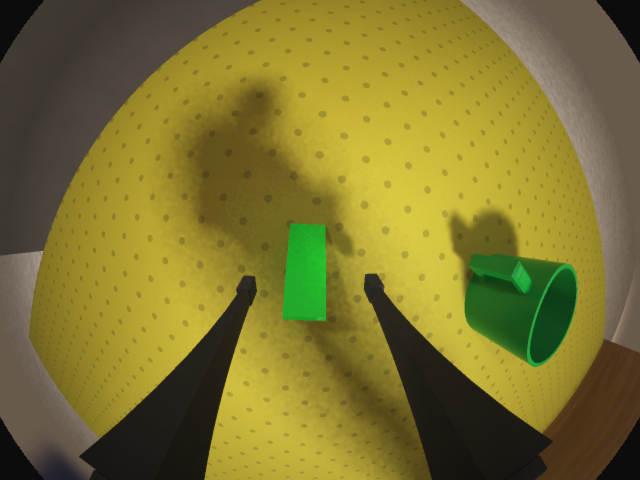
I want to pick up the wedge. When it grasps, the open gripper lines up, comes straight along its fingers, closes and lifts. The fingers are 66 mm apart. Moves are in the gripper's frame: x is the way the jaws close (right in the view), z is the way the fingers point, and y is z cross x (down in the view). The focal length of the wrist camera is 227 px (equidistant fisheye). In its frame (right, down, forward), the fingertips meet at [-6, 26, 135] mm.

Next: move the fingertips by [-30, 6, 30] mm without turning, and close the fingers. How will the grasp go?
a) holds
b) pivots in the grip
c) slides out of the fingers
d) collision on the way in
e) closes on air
d

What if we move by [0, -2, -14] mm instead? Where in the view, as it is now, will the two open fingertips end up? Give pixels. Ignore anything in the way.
[250, 292] and [369, 289]

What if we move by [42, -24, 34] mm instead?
[322, 229] and [409, 228]
